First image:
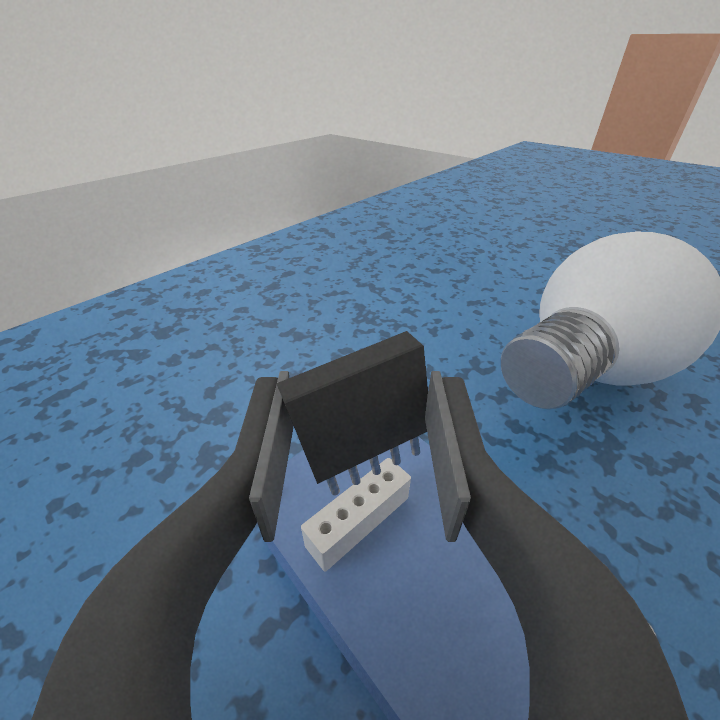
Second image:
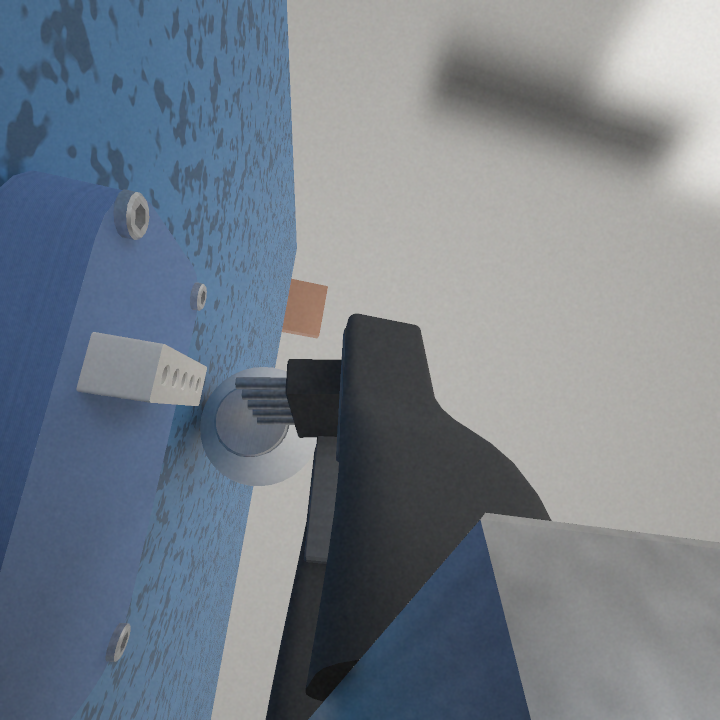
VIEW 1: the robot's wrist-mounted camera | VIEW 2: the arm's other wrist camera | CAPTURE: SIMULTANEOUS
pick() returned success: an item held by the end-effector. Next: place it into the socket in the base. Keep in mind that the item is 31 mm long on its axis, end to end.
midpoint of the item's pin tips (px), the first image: [376, 471]
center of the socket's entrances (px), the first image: [358, 500]
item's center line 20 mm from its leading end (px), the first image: [361, 408]
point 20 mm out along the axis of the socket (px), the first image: [358, 449]
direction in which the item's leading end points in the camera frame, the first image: [0.18, 0.79, 0.59]
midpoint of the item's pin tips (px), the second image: [248, 403]
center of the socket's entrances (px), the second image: [184, 380]
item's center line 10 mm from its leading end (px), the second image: [301, 404]
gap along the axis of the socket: 11.2 mm
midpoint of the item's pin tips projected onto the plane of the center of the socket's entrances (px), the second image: [186, 394]
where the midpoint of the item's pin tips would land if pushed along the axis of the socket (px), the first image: [375, 498]
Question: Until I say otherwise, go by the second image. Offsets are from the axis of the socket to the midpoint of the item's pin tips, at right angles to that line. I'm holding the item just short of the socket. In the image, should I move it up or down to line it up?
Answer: up
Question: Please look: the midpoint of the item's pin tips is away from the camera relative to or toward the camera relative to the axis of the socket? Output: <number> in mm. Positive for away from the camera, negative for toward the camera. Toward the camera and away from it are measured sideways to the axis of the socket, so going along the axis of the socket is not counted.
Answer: +3.4
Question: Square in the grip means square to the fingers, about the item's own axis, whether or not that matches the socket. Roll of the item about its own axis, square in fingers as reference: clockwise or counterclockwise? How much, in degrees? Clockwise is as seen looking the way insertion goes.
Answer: counterclockwise, 24°
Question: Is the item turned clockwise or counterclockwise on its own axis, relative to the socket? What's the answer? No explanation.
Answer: clockwise
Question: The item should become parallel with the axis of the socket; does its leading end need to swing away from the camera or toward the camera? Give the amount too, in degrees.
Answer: toward, 6°
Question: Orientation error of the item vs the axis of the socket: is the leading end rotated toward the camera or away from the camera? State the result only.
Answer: away
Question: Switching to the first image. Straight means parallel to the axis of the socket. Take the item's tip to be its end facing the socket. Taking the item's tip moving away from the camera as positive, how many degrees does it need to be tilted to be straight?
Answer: 2°
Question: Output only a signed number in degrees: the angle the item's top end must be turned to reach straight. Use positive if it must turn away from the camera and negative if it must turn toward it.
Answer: -2
